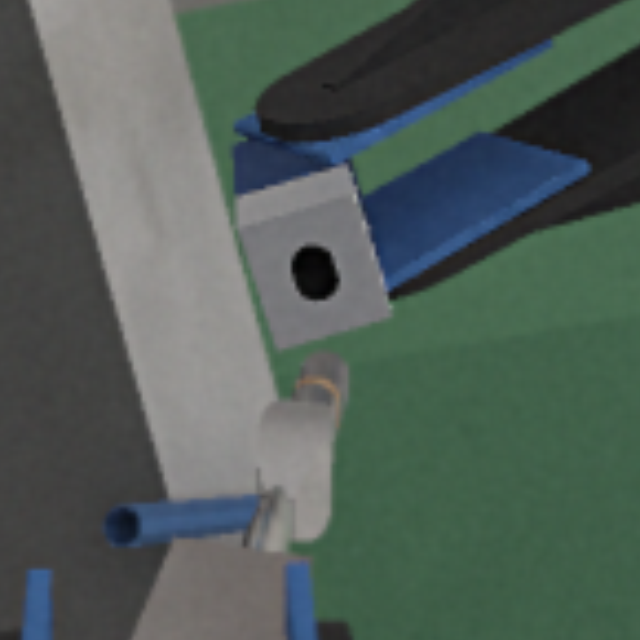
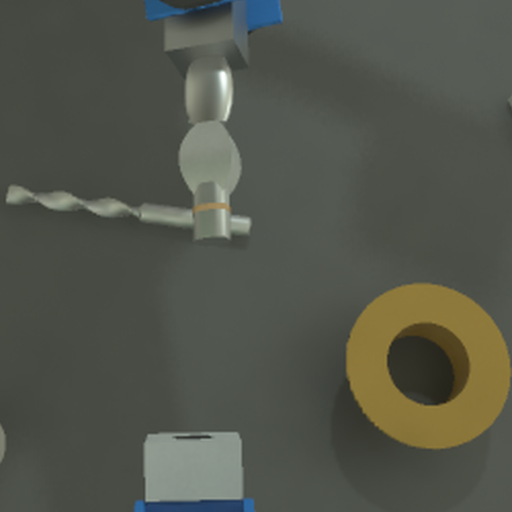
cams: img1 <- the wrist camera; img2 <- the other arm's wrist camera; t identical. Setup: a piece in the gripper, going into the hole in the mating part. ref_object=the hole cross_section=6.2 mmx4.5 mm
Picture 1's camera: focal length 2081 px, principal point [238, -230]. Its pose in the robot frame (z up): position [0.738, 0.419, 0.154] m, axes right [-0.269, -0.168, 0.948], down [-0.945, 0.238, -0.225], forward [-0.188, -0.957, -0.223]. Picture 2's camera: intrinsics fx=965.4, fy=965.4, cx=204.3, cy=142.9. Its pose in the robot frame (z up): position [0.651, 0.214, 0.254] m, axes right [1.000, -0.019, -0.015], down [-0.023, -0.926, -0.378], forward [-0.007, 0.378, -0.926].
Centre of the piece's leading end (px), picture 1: [326, 379]
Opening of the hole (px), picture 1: [314, 273]
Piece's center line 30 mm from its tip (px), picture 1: [251, 594]
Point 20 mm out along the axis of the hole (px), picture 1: [328, 365]
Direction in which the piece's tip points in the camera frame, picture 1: [0.22, -0.25, 0.94]
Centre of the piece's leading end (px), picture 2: [212, 241]
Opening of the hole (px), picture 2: [192, 437]
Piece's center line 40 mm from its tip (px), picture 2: [206, 24]
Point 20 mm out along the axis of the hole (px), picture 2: [190, 302]
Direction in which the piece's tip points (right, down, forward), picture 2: [0.02, 0.90, -0.43]
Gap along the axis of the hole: 29.4 mm
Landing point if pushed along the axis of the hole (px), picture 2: [216, 436]
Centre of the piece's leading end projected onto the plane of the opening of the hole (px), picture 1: [307, 241]
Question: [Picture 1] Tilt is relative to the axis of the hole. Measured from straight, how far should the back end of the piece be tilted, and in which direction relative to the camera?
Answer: 2°, toward the camera
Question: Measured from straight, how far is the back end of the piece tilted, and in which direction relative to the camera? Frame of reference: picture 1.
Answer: 2°, away from the camera
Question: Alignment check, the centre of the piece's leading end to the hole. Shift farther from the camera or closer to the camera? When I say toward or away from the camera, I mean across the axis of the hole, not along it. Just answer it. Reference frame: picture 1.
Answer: Farther
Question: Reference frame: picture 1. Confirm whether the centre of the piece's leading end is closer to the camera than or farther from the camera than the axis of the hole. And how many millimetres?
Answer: Closer, 3.5 mm
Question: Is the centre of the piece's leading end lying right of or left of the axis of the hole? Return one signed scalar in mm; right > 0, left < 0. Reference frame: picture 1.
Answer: -0.3
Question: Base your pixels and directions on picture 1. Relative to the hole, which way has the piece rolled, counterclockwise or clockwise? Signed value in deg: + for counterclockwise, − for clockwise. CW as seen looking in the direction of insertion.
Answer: -18
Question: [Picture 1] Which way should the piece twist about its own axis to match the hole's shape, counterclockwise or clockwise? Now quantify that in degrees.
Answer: Counterclockwise, 18°
